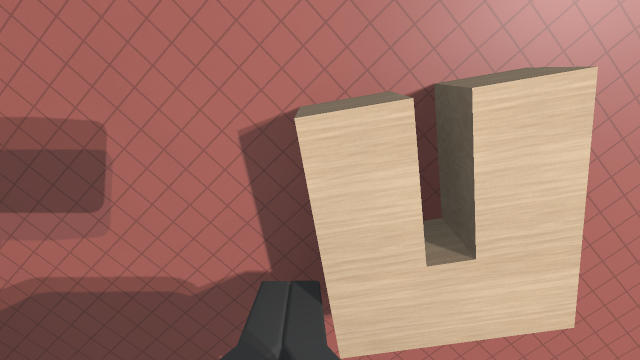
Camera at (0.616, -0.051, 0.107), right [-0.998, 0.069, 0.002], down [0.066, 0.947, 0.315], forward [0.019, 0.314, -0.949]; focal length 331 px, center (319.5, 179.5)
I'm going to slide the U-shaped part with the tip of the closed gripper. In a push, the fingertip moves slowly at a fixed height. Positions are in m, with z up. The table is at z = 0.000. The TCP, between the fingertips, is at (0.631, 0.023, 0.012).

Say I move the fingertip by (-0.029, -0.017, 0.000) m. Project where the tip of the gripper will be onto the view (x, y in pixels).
(374, 248)

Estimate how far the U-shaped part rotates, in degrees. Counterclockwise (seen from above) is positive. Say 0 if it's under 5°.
0
